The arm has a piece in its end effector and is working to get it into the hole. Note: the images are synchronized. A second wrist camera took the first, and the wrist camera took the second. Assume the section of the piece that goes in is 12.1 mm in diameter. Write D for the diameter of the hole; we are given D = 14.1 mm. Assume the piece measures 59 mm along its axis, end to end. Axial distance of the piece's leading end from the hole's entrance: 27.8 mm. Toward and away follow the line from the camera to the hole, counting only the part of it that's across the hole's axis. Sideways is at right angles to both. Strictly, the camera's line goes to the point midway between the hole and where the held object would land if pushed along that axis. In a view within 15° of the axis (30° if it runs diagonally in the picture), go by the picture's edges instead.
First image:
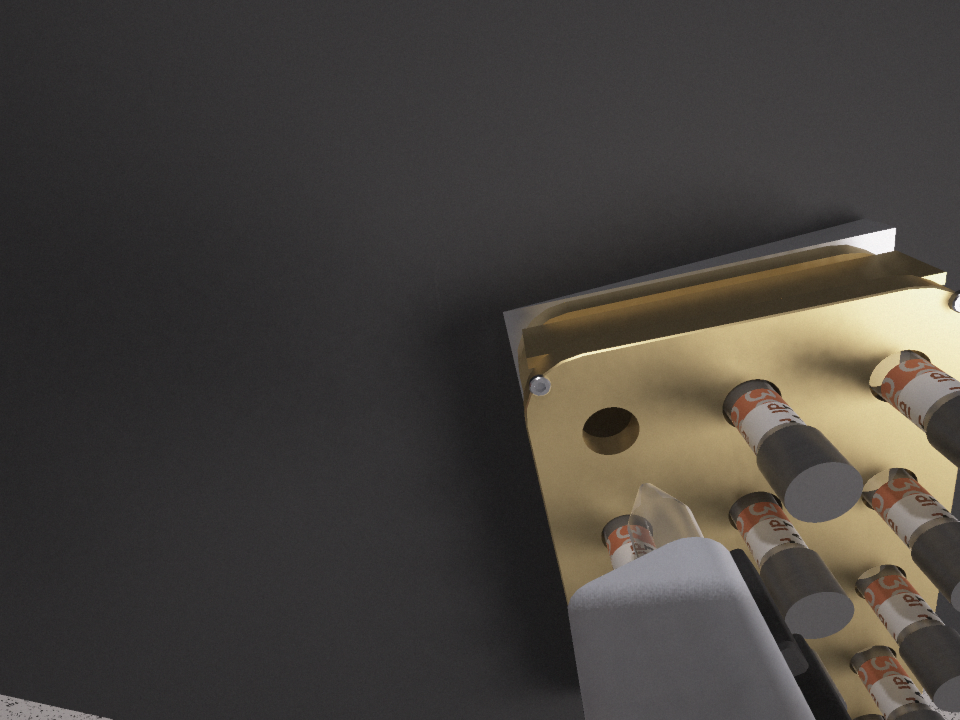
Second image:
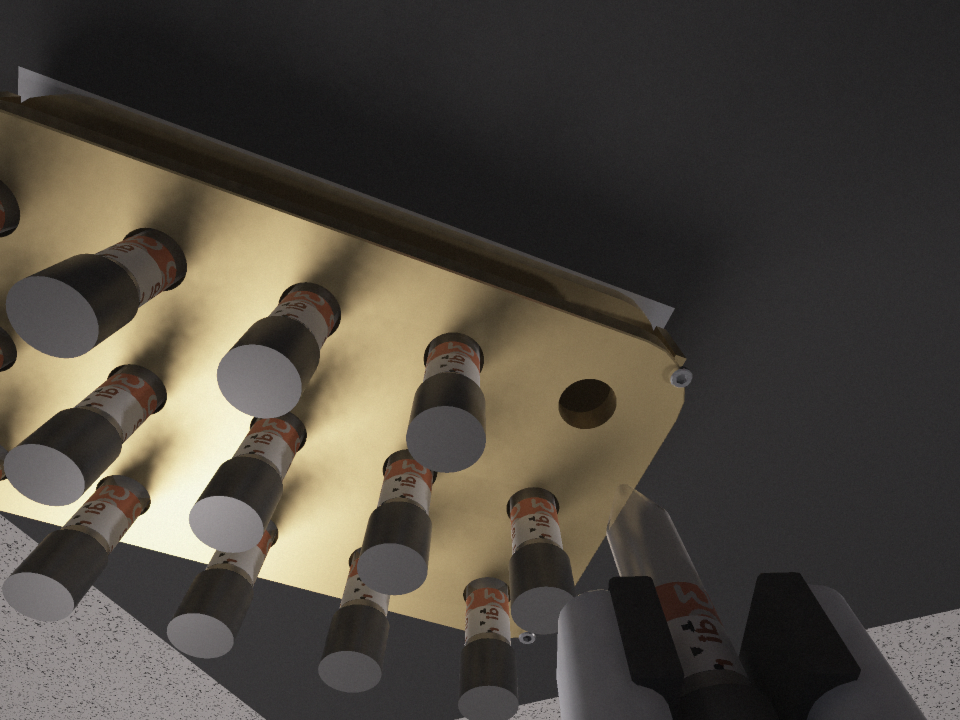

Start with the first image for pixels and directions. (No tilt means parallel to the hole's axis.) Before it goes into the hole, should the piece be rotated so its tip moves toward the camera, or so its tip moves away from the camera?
It should be rotated so its tip moves toward the camera.
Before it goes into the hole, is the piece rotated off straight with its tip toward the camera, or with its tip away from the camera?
It's rotated with its tip away from the camera.
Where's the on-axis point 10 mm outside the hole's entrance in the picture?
[619, 455]
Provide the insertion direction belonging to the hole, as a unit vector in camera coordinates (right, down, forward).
[0.00, -0.44, 0.90]
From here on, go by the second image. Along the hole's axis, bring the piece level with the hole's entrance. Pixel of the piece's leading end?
[598, 416]
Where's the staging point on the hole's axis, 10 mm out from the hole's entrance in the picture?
[594, 427]
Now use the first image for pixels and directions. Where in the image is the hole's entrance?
[610, 431]
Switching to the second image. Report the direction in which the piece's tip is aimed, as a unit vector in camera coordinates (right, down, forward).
[-0.04, -0.45, 0.89]
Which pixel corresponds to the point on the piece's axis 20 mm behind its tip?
[653, 565]
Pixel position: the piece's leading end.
[623, 489]
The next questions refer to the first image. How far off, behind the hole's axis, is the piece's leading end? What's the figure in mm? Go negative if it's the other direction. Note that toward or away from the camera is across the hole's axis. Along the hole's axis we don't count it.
-3.6
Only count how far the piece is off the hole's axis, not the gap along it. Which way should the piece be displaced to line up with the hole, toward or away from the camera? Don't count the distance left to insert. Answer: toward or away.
away
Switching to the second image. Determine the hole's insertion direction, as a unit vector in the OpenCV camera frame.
[0.00, -0.44, 0.90]
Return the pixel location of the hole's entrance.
[587, 404]
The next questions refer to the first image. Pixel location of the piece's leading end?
[646, 489]
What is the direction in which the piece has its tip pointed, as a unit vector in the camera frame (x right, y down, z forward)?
[0.02, -0.40, 0.92]
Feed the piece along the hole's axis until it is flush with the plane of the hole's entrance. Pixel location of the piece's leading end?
[617, 416]
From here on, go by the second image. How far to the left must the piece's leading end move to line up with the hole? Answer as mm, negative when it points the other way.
1.7
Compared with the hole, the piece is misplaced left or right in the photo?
Right
